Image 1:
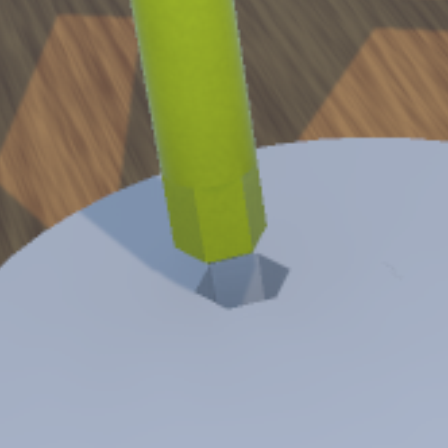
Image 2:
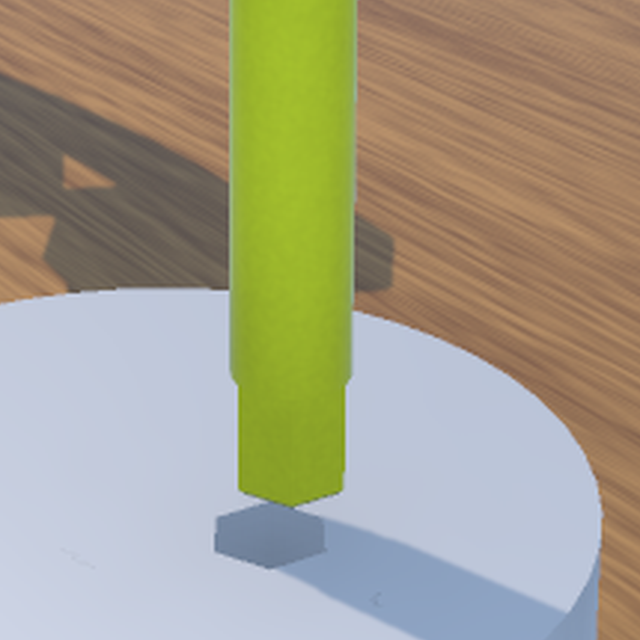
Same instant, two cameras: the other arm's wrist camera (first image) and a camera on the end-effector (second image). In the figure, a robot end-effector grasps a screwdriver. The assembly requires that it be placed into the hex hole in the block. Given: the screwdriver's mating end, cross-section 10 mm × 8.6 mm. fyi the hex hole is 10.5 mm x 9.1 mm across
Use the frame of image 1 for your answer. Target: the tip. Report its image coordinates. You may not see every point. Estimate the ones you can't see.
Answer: (221, 241)
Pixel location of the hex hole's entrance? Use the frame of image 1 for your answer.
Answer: (242, 280)
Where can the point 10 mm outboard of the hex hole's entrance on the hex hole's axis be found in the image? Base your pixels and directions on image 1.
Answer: (230, 202)
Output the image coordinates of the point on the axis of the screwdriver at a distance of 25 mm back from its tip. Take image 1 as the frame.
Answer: (187, 34)
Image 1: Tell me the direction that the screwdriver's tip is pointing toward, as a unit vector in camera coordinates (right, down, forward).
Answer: [0.04, 0.85, 0.52]
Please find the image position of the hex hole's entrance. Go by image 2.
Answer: (269, 534)
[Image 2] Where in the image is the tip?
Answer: (290, 480)
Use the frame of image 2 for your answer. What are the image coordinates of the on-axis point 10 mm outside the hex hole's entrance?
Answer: (270, 425)
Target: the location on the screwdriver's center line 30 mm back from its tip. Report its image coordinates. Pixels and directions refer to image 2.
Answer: (292, 139)
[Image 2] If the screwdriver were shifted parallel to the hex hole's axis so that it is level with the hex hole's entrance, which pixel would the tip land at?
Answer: (289, 534)
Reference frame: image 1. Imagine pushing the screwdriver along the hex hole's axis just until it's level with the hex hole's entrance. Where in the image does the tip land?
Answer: (227, 279)
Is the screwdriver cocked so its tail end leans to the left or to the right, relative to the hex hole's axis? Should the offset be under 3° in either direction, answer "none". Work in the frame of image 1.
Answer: none
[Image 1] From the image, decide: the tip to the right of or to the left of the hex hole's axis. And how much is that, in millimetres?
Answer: left, 1.5 mm
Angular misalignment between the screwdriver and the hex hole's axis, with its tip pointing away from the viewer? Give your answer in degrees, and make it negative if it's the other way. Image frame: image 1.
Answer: 0
